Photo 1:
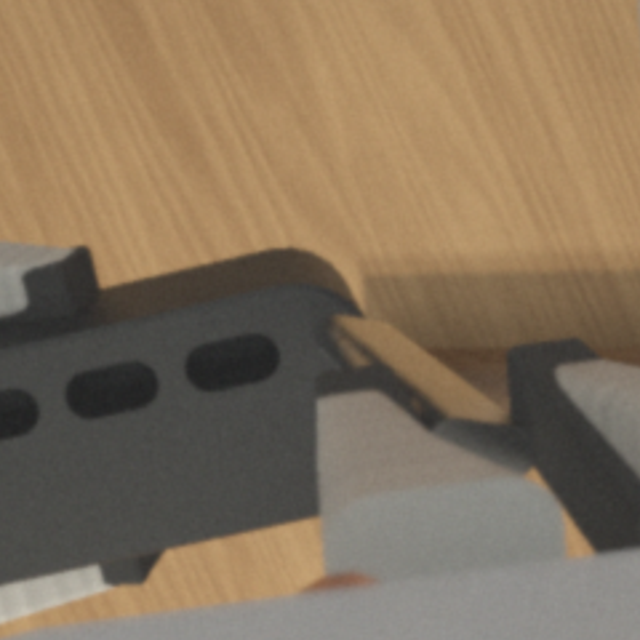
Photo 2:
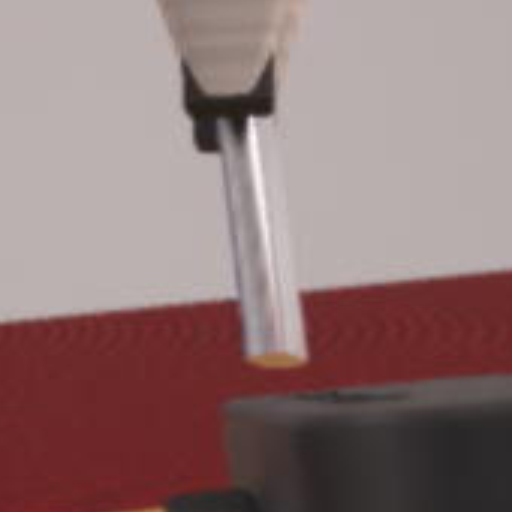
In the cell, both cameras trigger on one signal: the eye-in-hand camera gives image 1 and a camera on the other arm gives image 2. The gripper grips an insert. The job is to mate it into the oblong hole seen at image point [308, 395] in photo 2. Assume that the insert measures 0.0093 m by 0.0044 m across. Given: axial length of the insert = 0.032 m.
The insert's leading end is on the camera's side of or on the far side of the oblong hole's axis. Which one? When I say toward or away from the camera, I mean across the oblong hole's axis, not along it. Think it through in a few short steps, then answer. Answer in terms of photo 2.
Photo 2: leading end at (277, 360), oblong hole at (308, 395)
Photo 1: leading end at (357, 338), oblong hole at (232, 362)
Let g be the gap along the axis, d the offset away from photo 2's camera, and s the offset to the right in photo 2
s ≈ -2.4 mm
In photo 2 it looks 3.7 mm out along the axis: 1.0 g + 0.02 d = 3.7
In photo 1 it looks 13.5 mm across the axis (right is positive): 1.0 d - 0.01 s = 13.5
Solving: g = 3.4 mm, d = 13.5 mm
Answer: Far side
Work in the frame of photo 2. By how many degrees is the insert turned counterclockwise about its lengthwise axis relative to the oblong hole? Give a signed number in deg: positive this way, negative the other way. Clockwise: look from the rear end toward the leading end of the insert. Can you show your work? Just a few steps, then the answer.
Across its leading end, its midline runs from (256, 364) to (298, 356)
Matched to the oblong hole, that would run from (255, 362) to (299, 358)
So it's rolled about 25° clockwise
Answer: -25
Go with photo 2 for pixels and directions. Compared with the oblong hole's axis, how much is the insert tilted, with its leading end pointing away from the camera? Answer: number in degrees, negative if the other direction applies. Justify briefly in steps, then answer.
If it were straight, the insert would be seen about 90° from end-on
It's seen about 100° from end-on
Its rear end leans 100 - 90 = 10° away from the camera, so its leading end points towards the camera
Answer: -10
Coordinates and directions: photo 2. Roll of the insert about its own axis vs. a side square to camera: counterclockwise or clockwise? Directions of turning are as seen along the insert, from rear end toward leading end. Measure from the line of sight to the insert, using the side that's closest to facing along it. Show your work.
Across its leading end, its midline runs from (256, 364) to (298, 356)
Square to the camera, that would run from (255, 362) to (299, 357)
So it's rolled about 18° clockwise
Answer: Clockwise
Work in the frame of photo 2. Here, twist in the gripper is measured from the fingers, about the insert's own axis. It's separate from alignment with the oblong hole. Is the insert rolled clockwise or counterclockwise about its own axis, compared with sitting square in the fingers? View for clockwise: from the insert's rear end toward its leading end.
Clockwise
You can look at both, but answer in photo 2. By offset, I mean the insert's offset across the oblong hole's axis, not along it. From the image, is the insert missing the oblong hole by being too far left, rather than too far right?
Yes
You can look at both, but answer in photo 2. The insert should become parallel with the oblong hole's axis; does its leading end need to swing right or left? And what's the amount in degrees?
1° left
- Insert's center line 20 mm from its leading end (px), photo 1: (428, 400)
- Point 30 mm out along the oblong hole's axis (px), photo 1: (246, 482)
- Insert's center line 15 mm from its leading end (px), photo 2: (258, 215)
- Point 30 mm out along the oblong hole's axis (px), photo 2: (268, 62)
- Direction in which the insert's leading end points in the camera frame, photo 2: [0.08, 0.95, -0.30]
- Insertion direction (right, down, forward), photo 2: [0.09, 0.99, -0.14]
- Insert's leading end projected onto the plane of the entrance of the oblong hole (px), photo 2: (281, 394)
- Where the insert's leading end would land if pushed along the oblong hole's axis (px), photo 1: (352, 328)
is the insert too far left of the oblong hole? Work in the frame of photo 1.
no
